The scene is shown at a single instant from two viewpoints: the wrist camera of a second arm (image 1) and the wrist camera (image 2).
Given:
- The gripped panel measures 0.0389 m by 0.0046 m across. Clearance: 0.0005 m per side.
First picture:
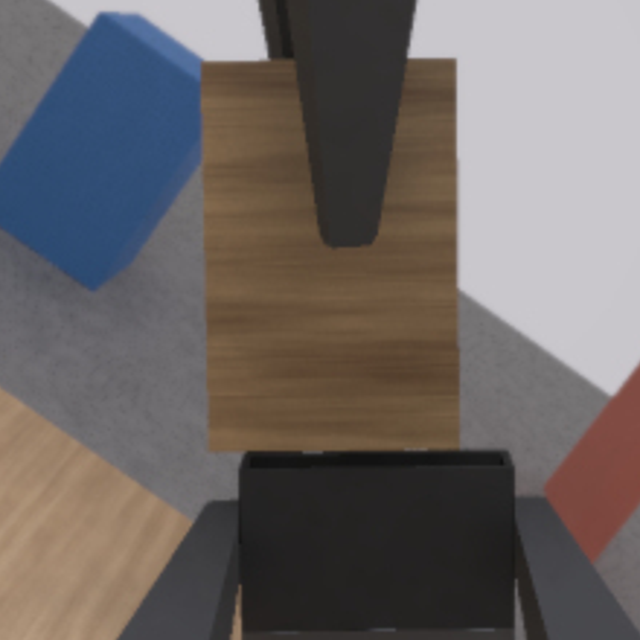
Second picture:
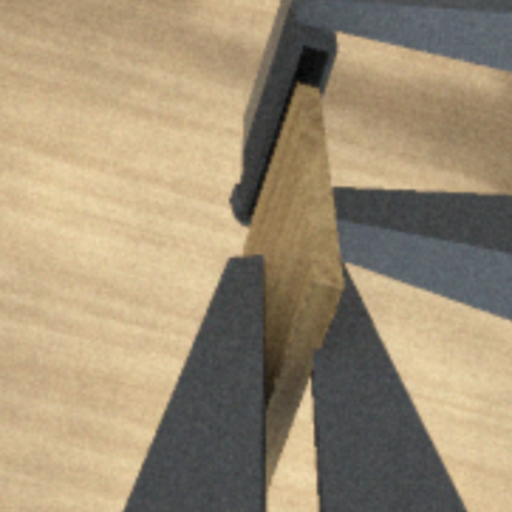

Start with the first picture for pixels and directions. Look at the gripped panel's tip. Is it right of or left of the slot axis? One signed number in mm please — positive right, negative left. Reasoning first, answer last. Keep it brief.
Tip at (334, 446), slot at (376, 460)
Gap along the axis ≈ 2.4 mm
Pushed straight in, it lands at (334, 461)
Its miss has a component of 41.3 px left
Scale that way ≈ 6.35 px/mm
Offset = 41.3 / 6.35 = 6.5 mm
So: -6.5
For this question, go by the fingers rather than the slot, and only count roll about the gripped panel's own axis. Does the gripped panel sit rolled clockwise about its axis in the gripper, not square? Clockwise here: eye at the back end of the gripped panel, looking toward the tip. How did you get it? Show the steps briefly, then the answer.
Across its tip, its midline runs from (210, 448) to (458, 444)
Square in the fingers, that would run from (210, 462) to (449, 431)
So it's rolled about 18° clockwise
So: Yes
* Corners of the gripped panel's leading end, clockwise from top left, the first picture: (213, 443), (457, 439), (459, 449), (208, 453)
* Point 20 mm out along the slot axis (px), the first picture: (374, 334)
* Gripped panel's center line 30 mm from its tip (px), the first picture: (332, 256)
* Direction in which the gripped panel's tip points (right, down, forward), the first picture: [0.01, 1.00, 0.05]
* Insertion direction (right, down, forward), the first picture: [0.01, 1.00, 0.05]
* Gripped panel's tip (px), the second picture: (280, 170)
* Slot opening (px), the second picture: (287, 136)
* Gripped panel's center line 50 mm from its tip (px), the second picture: (285, 343)
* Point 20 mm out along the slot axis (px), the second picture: (290, 190)
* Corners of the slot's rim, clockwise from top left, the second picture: (303, 45), (330, 52), (272, 221), (247, 215)
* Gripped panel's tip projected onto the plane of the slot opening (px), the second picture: (280, 164)
